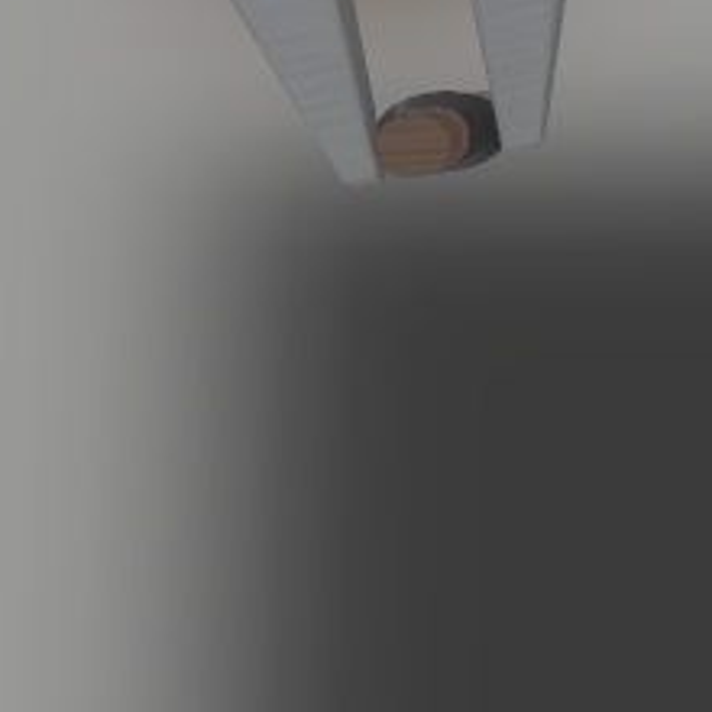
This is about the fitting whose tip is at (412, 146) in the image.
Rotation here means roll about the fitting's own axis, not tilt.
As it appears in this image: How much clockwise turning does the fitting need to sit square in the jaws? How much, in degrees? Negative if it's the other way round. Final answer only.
-9
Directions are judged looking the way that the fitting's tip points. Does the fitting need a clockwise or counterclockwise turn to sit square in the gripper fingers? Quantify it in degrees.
clockwise, 9°
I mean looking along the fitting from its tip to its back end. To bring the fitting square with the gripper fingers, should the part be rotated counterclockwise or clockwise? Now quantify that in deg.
counterclockwise, 9°
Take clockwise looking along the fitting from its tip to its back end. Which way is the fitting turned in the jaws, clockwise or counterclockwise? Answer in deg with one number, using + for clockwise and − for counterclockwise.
+9
